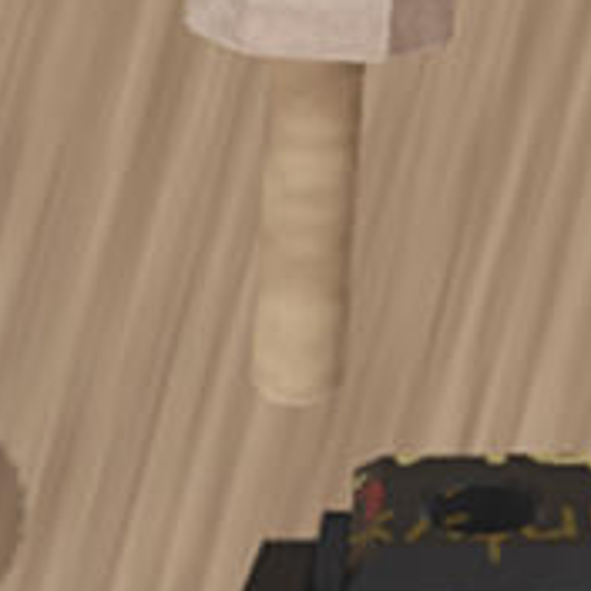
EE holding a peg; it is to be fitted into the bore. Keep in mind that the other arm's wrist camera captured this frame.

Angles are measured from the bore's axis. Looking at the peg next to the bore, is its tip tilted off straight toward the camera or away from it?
Its tip is tilted off toward the camera.

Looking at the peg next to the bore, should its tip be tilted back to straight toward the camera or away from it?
Its tip should be tilted back away from the camera.

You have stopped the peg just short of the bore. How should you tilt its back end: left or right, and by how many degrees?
Left, 4°

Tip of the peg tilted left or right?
Left
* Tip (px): (296, 394)
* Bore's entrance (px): (481, 503)
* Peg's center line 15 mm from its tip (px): (309, 193)
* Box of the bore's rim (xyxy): [424, 478, 538, 530]
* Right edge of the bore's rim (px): (538, 502)
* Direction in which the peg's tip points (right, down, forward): [-0.07, 0.99, 0.13]
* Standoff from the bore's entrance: 8.8 mm
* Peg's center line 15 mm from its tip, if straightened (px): (293, 196)
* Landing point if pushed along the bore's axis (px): (298, 507)
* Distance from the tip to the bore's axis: 13.5 mm
